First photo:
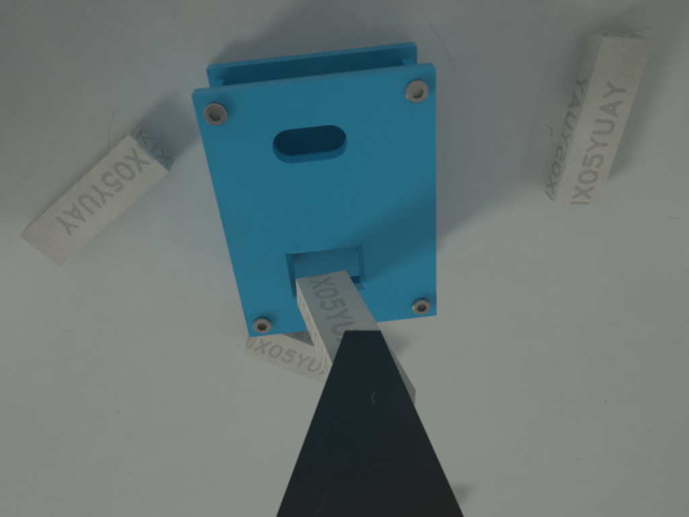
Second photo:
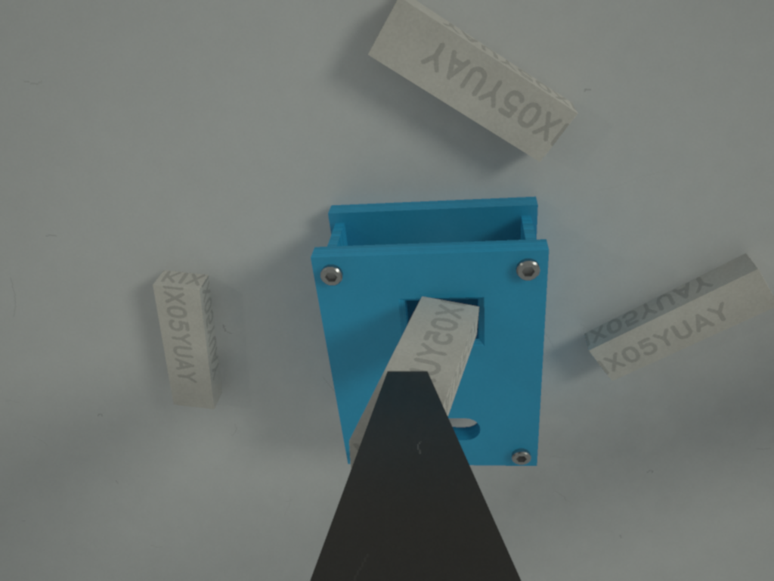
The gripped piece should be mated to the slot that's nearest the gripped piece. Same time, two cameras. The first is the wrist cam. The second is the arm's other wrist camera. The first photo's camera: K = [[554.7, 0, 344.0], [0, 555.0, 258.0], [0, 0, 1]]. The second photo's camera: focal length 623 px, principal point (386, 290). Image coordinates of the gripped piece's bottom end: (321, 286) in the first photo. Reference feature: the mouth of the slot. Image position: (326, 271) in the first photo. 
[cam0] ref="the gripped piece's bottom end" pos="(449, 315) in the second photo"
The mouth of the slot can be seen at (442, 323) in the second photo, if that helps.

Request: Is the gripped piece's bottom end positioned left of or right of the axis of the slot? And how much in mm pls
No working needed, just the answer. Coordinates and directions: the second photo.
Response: 2.1 mm right
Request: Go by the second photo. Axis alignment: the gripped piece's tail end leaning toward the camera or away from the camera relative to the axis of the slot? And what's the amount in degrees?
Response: 1° away
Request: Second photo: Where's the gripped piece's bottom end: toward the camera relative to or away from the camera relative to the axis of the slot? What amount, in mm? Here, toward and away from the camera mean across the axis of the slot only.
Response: 4.5 mm toward
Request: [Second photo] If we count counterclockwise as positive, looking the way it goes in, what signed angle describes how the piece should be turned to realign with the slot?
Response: 5°
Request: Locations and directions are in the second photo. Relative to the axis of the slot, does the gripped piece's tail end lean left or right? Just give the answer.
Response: left
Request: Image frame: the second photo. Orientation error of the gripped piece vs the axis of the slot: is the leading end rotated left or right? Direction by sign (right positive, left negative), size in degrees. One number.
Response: 13
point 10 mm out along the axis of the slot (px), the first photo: (328, 289)
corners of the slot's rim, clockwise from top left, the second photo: (404, 303), (478, 302), (479, 342), (407, 343)
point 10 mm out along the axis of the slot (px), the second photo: (441, 344)
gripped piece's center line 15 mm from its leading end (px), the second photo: (436, 346)
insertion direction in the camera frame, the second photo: [0.10, -0.55, 0.83]
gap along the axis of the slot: 2.1 mm
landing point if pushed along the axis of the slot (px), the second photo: (449, 310)
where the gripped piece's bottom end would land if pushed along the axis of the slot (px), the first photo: (321, 283)
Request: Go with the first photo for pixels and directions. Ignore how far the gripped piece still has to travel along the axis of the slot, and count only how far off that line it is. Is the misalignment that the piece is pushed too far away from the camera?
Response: Yes
